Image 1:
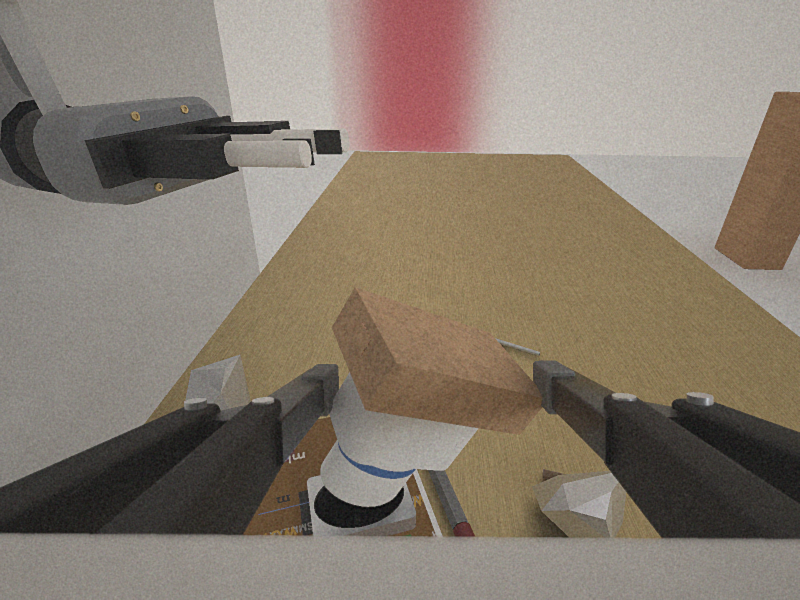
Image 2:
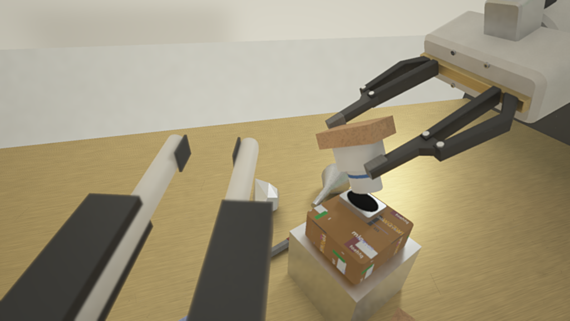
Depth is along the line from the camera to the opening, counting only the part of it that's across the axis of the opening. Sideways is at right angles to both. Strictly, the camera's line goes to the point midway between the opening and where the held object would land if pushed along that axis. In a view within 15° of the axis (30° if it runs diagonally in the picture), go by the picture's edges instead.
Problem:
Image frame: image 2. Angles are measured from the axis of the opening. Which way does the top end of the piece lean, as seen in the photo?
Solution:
Left
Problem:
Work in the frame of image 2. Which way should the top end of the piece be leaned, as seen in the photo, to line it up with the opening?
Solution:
Right
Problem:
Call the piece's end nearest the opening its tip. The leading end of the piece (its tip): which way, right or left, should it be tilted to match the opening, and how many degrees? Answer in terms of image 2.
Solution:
Left, 25°
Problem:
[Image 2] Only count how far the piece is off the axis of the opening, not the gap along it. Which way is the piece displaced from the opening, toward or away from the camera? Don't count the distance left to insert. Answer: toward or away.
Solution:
away
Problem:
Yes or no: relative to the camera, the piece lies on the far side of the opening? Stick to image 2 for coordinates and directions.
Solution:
Yes
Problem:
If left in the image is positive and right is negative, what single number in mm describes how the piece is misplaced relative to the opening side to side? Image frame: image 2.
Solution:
-1.6 mm
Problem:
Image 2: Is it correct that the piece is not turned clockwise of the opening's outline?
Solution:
Yes
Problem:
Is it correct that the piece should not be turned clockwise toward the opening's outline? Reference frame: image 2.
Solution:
No
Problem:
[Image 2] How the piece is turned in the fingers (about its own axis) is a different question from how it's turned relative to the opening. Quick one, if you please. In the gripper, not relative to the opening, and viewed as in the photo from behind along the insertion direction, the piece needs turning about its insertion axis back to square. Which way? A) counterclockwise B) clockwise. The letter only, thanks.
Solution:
B
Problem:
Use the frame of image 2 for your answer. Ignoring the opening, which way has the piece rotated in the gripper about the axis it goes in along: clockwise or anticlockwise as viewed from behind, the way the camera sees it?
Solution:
anticlockwise
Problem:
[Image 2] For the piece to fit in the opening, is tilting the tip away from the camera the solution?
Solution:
Yes
